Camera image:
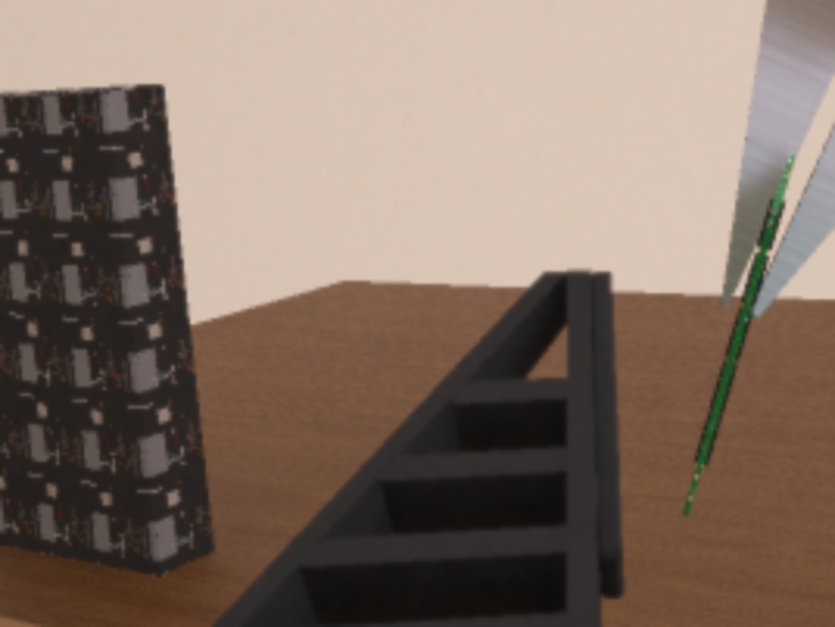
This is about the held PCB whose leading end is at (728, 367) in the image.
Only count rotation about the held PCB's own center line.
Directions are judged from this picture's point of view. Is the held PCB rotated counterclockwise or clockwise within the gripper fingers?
counterclockwise
